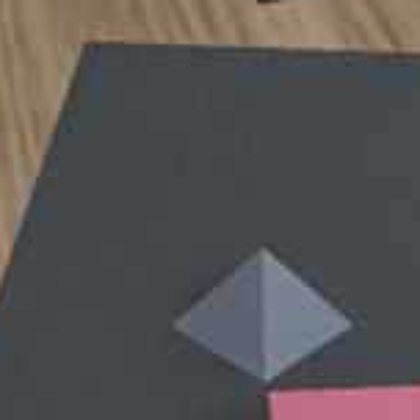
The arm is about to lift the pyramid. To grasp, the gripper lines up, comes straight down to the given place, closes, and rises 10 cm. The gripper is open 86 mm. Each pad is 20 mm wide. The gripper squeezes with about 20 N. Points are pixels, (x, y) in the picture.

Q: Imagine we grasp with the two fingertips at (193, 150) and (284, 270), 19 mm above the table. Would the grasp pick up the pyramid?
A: No
